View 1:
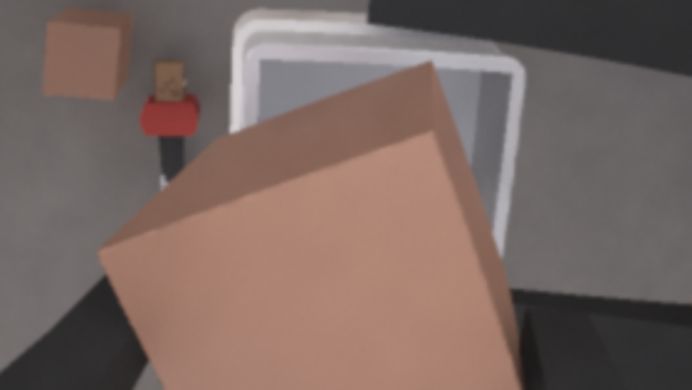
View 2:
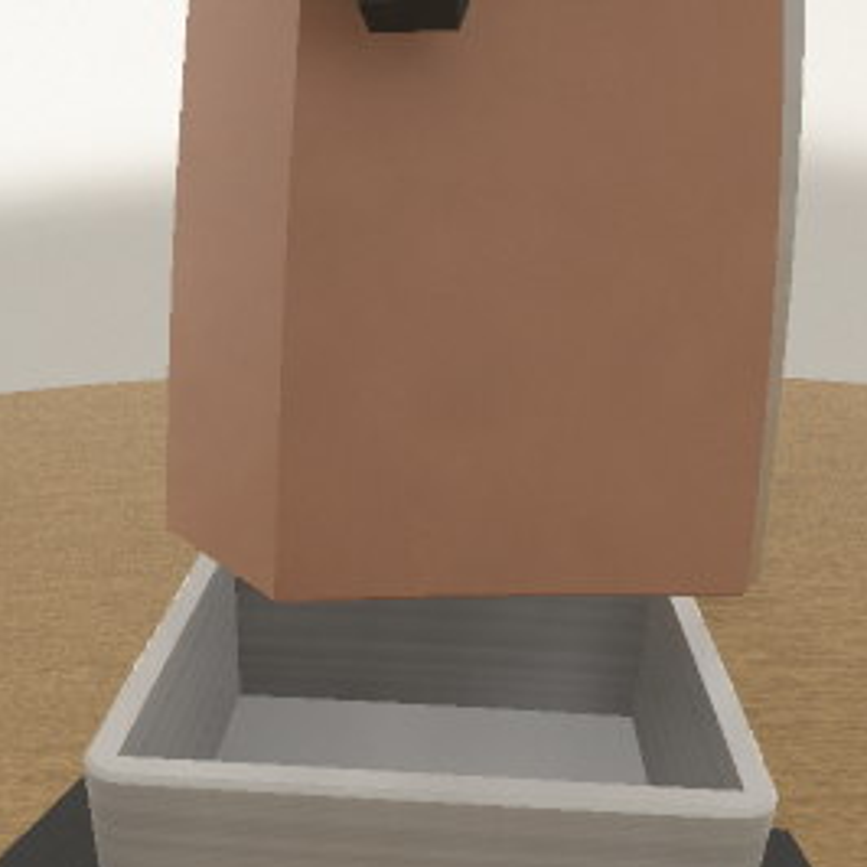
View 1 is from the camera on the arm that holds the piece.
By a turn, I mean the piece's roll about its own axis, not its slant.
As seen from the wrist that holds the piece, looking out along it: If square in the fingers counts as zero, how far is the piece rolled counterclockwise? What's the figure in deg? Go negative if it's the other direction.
25.2
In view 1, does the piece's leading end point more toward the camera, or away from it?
Away
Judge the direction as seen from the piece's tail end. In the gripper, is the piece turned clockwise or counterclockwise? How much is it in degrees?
25.2° counterclockwise
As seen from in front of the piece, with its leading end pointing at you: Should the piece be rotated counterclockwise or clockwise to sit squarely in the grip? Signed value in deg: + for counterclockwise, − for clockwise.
25.2
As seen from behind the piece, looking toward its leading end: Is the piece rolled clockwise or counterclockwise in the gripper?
Counterclockwise
